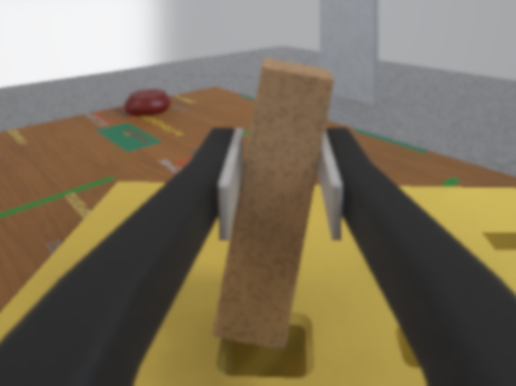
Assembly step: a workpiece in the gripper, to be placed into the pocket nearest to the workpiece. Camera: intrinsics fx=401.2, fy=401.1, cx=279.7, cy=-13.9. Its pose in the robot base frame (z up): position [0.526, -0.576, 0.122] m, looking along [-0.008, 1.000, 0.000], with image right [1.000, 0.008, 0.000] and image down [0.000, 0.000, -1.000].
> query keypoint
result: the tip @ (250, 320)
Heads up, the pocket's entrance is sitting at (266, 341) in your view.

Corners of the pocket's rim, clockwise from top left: (232, 316), (305, 318), (307, 371), (222, 368)
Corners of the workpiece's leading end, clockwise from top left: (219, 294), (284, 306), (285, 350), (211, 336)
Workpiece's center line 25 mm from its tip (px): (266, 236)
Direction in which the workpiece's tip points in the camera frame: [-0.18, 0.98, 0.00]
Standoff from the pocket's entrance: 2.0 mm
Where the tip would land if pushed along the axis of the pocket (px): (250, 327)
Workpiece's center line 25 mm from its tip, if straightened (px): (250, 235)
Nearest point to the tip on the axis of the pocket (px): (266, 334)
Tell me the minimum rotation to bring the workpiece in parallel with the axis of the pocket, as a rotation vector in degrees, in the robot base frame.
[0, -11, 0]
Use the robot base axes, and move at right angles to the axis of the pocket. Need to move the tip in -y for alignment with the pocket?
Yes
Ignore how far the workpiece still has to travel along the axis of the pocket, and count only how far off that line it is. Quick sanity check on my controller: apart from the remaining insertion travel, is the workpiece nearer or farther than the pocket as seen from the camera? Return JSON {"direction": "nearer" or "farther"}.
{"direction": "farther"}
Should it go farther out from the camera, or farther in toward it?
Farther in toward the camera, 5.0 mm.
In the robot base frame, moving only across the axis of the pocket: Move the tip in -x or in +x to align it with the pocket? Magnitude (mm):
+x, 5.0 mm
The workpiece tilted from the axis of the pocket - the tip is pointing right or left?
Left
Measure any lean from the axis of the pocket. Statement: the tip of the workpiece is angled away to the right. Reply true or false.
false
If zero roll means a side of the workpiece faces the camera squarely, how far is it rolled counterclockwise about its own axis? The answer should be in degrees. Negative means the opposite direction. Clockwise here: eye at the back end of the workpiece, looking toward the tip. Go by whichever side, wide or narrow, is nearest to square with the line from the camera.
5
